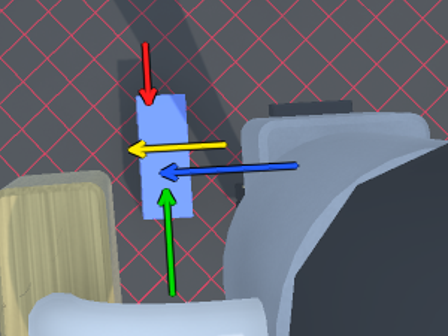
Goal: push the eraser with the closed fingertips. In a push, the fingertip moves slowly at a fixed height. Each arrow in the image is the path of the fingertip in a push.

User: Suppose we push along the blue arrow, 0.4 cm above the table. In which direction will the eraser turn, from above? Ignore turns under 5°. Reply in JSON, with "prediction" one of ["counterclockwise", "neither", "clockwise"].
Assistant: {"prediction": "clockwise"}
